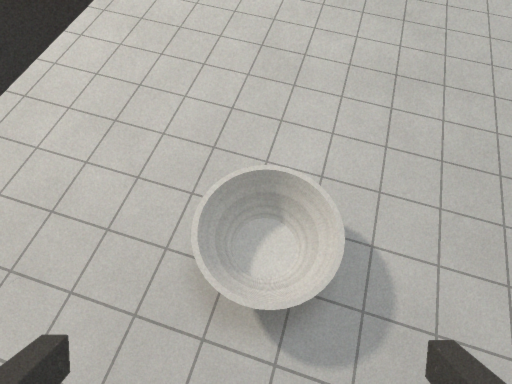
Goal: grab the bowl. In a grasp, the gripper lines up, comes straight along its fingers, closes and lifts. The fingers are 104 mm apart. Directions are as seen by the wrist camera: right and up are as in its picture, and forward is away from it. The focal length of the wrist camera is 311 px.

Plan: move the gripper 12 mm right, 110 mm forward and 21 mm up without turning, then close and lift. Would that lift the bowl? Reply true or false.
true
